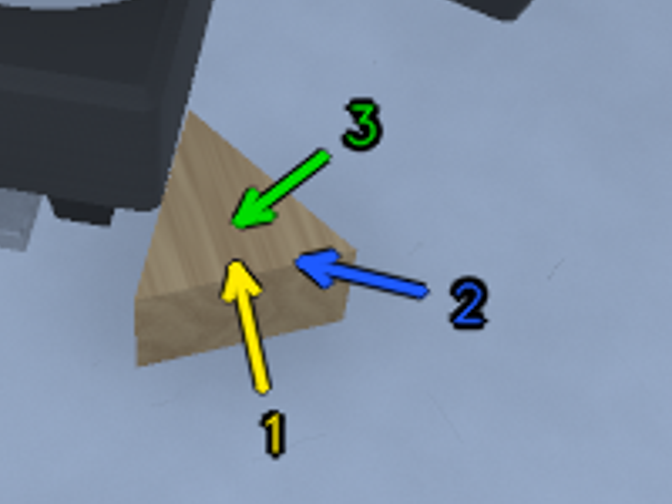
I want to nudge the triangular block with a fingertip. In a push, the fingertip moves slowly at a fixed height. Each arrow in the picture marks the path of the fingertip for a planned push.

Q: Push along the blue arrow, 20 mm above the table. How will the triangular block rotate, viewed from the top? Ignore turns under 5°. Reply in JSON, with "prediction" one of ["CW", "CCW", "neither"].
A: {"prediction": "neither"}
